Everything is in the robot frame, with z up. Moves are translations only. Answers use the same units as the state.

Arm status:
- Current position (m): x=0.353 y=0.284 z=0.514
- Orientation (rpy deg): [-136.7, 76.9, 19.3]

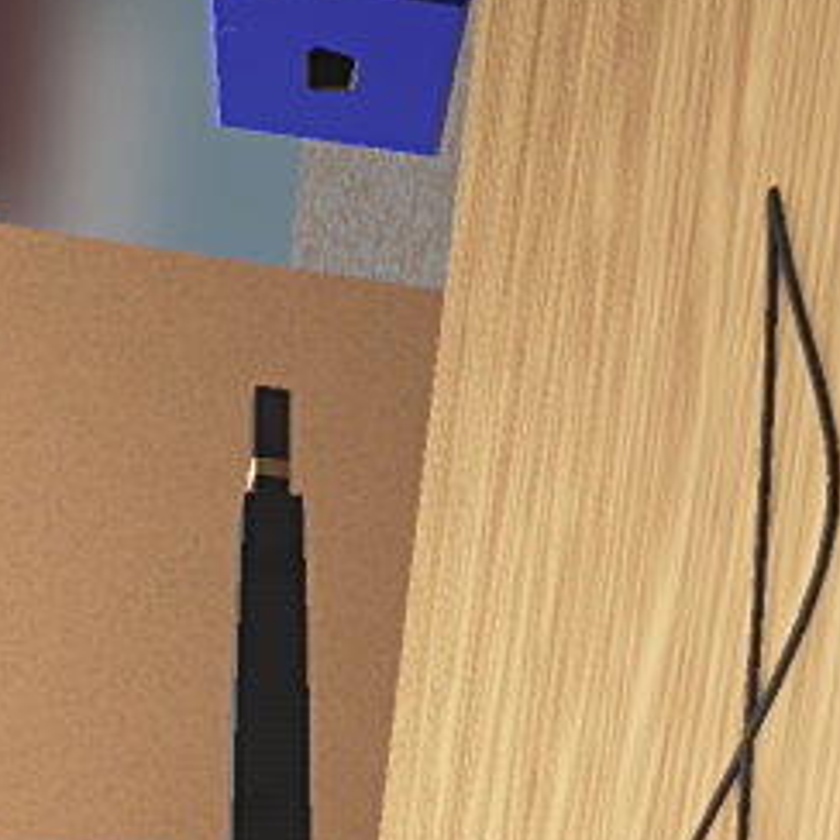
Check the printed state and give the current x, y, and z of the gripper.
x=0.353 y=0.284 z=0.514
